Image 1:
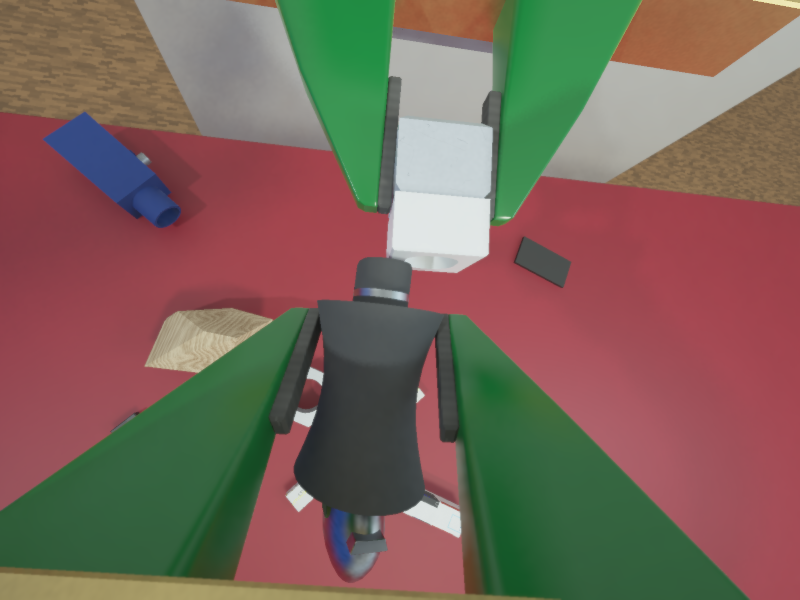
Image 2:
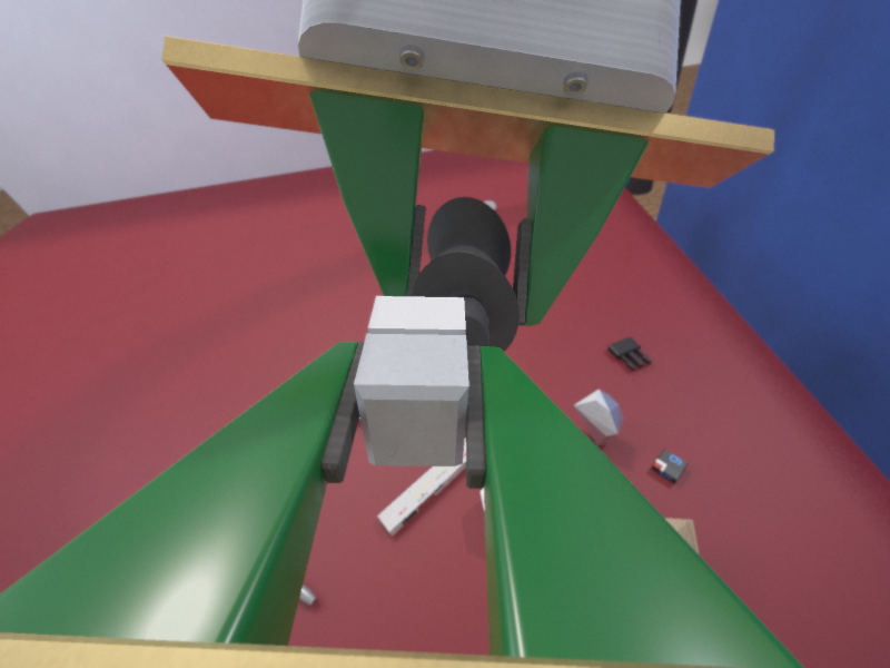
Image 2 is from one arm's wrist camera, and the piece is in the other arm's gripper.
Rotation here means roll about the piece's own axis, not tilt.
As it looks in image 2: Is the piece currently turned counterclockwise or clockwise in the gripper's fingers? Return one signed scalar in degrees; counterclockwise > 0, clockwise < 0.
22
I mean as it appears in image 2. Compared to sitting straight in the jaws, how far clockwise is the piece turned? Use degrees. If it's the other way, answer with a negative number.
-22
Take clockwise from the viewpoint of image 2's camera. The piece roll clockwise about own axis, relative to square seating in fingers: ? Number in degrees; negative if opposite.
-22
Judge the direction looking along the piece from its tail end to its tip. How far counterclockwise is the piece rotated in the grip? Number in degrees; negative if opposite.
-22
